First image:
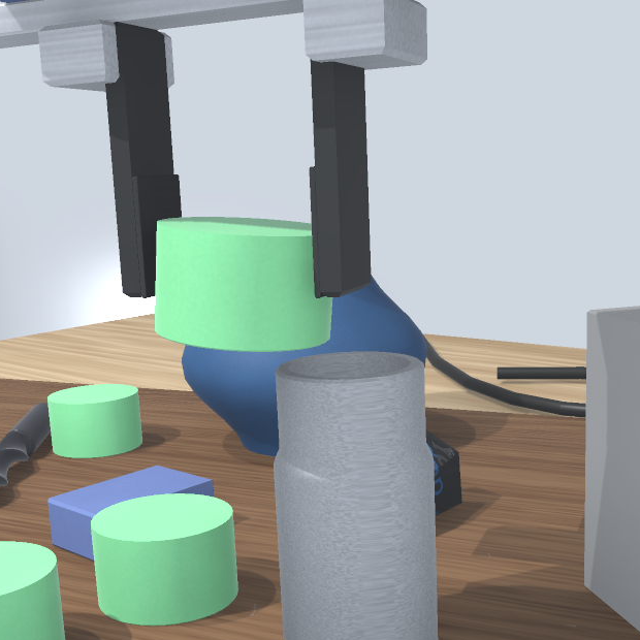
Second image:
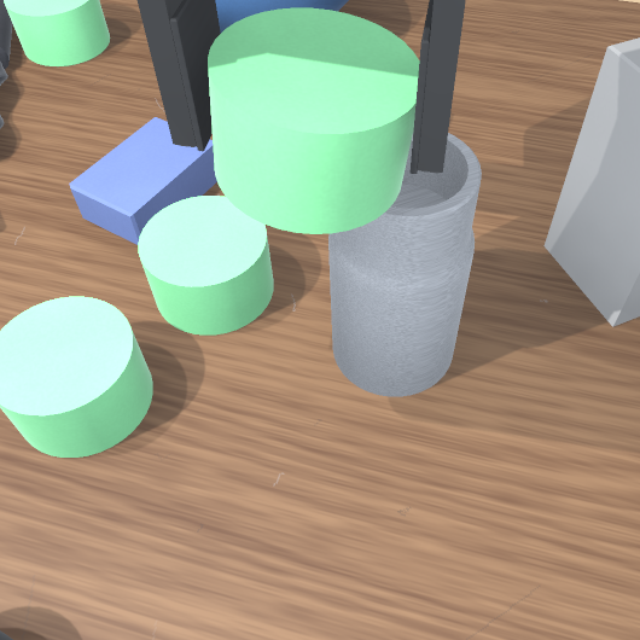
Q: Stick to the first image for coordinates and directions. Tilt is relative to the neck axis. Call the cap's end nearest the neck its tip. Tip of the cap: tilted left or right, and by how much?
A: Left by 6°

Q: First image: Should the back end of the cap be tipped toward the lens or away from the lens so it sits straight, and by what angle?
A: Away from the lens, 2°

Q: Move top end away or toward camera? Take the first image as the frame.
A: away

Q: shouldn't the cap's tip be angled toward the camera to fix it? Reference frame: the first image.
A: yes

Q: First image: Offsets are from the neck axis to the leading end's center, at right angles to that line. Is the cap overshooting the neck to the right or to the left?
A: left

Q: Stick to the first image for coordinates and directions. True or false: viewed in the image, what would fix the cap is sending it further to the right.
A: True

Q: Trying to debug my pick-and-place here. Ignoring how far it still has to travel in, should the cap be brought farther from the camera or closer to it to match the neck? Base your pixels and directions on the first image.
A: Farther

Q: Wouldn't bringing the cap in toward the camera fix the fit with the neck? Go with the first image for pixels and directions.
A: No
